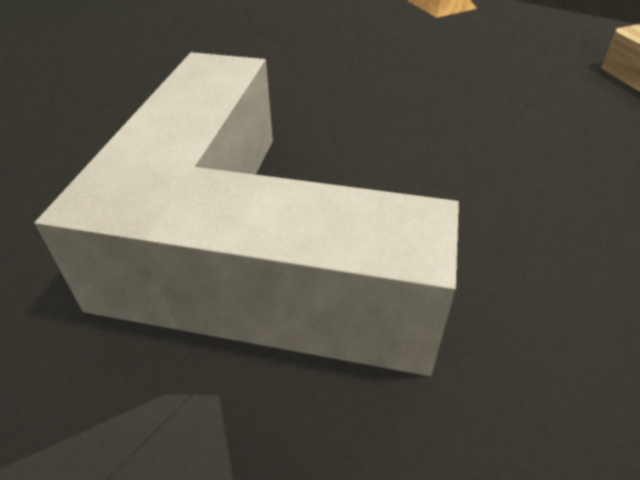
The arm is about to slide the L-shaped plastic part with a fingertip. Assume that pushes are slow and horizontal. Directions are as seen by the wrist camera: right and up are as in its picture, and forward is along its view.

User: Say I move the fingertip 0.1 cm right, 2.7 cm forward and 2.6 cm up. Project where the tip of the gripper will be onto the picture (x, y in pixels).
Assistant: (224, 269)

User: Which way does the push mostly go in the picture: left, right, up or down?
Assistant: up

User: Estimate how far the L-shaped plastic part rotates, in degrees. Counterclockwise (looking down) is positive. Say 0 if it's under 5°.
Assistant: 0

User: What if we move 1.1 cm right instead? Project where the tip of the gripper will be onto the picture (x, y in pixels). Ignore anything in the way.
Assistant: (247, 403)
